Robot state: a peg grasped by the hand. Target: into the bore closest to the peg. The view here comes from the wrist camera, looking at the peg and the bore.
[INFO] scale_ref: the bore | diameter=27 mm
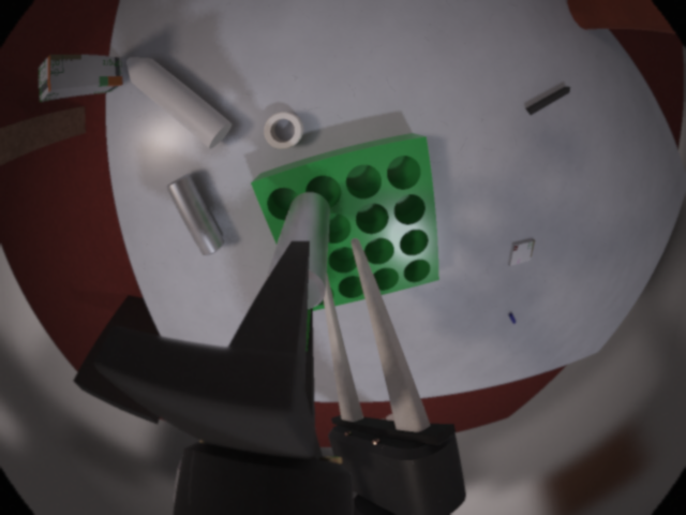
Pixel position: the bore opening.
(323, 192)

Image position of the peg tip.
(310, 209)

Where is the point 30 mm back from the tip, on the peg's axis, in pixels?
(305, 233)

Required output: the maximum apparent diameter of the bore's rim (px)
36 px

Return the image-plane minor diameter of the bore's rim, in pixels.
34 px

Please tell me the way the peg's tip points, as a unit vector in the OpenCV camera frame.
[-0.01, -0.61, 0.79]

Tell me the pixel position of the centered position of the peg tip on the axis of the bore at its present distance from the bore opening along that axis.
(322, 203)

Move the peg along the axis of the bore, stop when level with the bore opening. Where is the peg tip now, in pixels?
(312, 198)

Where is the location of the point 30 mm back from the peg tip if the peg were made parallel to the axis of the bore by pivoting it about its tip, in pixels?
(307, 228)

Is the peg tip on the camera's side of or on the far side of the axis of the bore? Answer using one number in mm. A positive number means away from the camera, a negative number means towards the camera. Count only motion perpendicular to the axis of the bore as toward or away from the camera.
5.0

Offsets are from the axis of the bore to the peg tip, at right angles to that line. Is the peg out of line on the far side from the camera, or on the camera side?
On the far side from the camera, 5.0 mm.

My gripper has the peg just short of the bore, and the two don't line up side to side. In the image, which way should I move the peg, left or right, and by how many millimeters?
Right, 7.8 mm

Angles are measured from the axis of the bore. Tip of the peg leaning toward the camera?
Yes

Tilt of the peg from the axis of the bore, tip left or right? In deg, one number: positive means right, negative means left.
2
